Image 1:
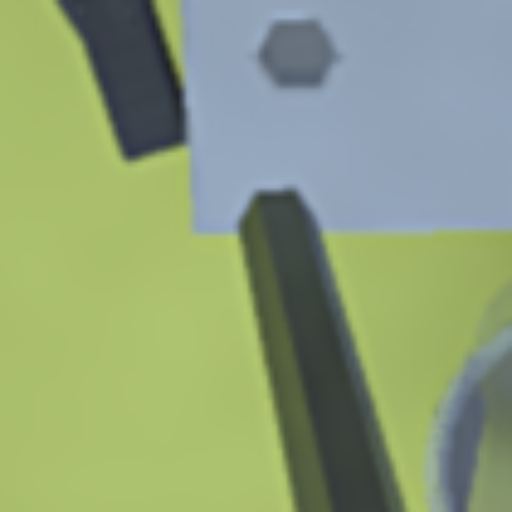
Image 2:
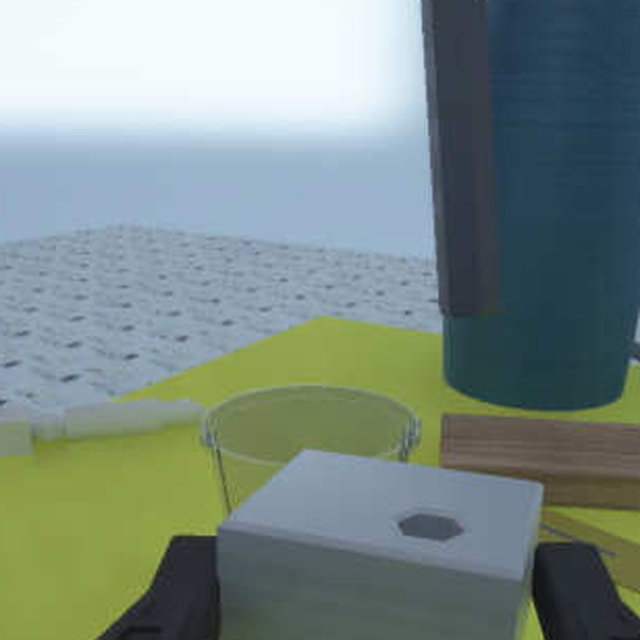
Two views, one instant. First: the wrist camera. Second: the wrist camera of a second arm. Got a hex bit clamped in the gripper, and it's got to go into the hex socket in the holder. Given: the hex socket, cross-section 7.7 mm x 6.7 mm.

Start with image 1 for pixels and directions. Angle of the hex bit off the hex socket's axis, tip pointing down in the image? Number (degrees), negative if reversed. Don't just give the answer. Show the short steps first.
Tip at [276, 220]
30 mm back along its center line: [316, 377]
If it were straight, that would be at [254, 348]
The difference has a component of 30.9 px down in the image
At about 13.07 px/mm, that's 30.9 / 13.07 = 2.4 mm
Its rear end leans asin(2.4 / 30) = 5° that way, so its tip points up in the image
Answer: -5
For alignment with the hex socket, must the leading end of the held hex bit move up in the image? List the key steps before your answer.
Tip at [276, 220], hex socket at [296, 55]
Gap along the axis ≈ 21.6 mm
Pushed straight in, it lands at [288, 152]
Its miss has a component of 97.9 px down in the image
Scale that way ≈ 10.3 px/mm
Offset = 97.9 / 10.3 = 9.5 mm
Answer: yes
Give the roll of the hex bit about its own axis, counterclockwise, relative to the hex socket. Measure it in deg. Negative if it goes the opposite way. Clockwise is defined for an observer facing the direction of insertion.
0
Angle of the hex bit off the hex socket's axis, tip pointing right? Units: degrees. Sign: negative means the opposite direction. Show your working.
Tip at [276, 220]
30 mm back along its center line: [316, 377]
If it were straight, that would be at [254, 348]
The difference has a component of 61.2 px right
At about 14.08 px/mm, that's 61.2 / 14.08 = 4.3 mm
Its rear end leans asin(4.3 / 30) = 8° that way, so its tip points left
Answer: -8
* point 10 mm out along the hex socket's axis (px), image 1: [292, 79]
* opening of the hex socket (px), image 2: [430, 523]
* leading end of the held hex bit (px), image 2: [470, 315]
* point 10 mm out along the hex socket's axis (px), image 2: [436, 436]
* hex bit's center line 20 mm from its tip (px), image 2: [460, 129]
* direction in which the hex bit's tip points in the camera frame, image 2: [0.08, 0.98, 0.17]
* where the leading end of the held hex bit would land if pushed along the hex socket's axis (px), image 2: [456, 493]
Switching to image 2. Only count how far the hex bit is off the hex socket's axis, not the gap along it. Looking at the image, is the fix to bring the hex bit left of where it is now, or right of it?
The fix is to bring it left.
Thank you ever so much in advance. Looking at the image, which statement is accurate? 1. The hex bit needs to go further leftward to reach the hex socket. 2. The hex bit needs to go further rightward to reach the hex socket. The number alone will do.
1
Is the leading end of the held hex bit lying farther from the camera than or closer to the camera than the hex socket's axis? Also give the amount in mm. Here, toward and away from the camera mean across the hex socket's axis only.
9.2 mm farther
